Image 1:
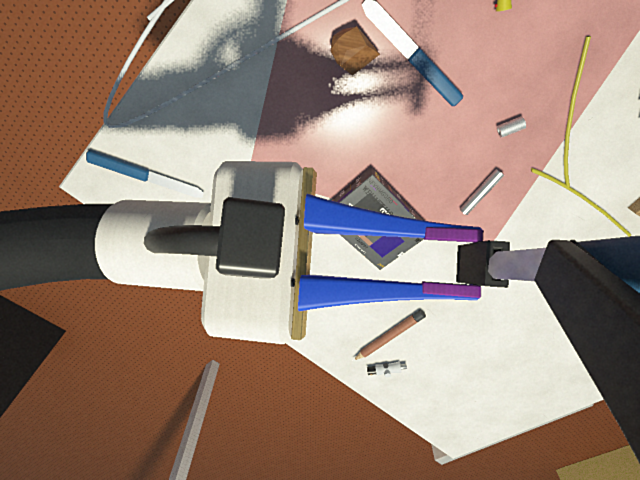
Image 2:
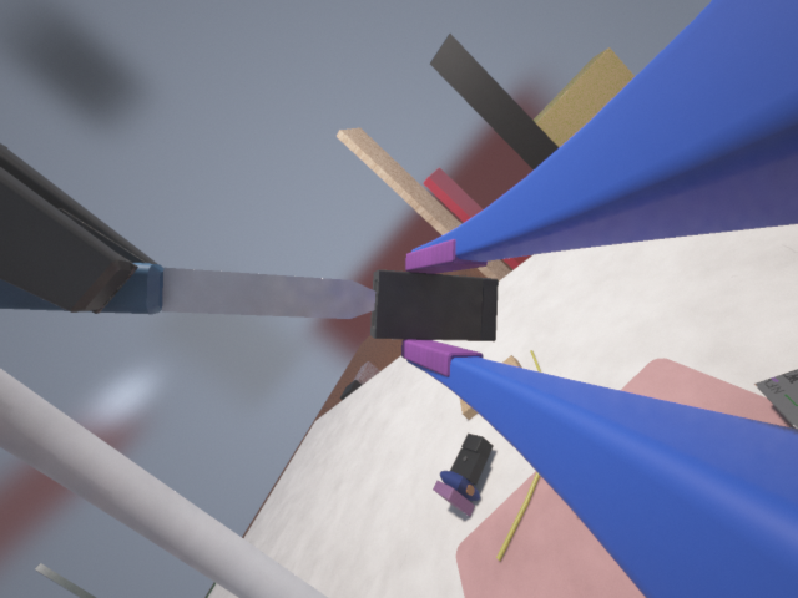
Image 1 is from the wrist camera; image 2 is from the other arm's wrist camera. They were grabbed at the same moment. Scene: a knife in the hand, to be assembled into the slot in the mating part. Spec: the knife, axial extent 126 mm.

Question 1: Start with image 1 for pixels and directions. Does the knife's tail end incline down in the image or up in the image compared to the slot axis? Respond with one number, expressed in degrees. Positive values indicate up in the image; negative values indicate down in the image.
0

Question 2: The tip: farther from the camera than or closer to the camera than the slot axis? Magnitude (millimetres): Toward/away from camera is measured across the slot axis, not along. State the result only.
4.3 mm closer

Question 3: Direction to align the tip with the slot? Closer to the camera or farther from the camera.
farther

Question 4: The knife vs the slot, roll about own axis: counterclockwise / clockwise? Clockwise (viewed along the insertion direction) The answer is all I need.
clockwise

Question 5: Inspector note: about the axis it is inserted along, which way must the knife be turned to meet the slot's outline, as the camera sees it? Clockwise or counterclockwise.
counterclockwise

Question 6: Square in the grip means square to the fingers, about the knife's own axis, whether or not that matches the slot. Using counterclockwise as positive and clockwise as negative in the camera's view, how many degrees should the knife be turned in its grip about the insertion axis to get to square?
+4°

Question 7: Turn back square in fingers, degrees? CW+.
-4°
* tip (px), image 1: (489, 265)
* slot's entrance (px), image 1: (497, 263)
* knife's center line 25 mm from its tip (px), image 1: (513, 265)
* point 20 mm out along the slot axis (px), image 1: (517, 263)
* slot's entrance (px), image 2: (374, 303)
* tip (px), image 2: (374, 300)
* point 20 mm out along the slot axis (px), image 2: (314, 300)
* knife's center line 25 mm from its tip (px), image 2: (295, 296)
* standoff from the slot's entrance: 0.7 mm
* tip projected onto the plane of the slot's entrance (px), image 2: (376, 300)
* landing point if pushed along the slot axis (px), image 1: (488, 265)

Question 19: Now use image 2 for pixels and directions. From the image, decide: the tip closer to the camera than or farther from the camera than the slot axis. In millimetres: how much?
4.3 mm closer
